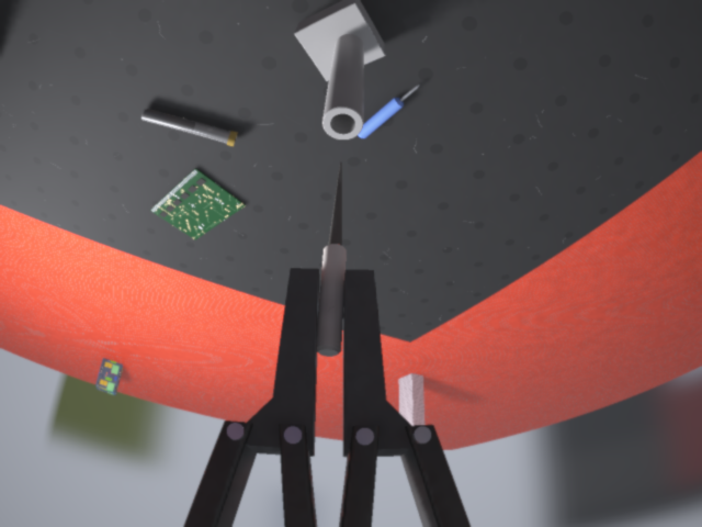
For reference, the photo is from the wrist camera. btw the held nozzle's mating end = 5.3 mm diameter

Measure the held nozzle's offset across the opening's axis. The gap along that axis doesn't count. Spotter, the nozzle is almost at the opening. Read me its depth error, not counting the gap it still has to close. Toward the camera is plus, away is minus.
-15.2 mm
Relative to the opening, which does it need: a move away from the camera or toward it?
toward
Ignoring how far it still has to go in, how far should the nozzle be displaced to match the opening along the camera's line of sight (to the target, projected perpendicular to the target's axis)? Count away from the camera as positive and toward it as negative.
-15.2 mm
